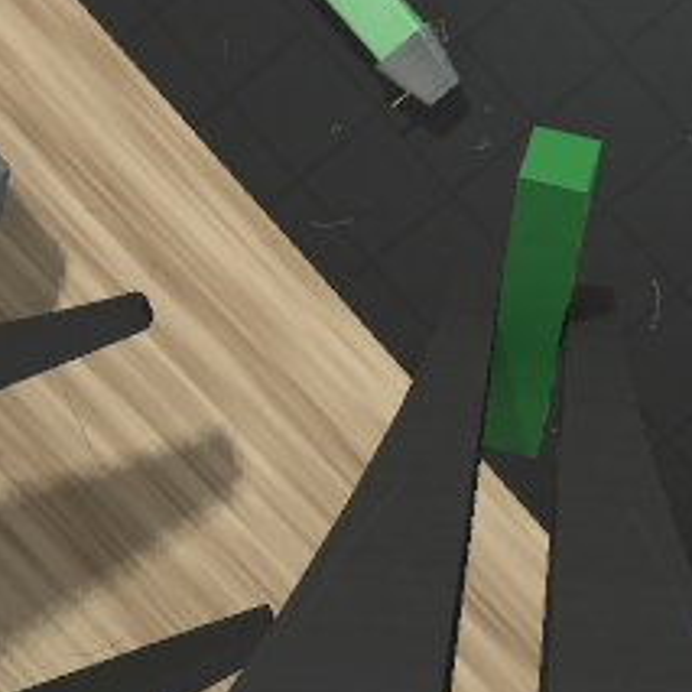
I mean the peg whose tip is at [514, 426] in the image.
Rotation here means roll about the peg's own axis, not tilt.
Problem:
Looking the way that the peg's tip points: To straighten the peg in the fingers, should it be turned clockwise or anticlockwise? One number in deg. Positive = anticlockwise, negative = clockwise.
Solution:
+9
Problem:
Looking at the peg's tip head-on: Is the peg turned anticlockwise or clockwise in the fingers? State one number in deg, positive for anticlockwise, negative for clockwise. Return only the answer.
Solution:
+9
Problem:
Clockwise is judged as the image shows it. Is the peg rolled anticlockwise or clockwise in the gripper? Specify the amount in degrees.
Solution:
Clockwise, 9°
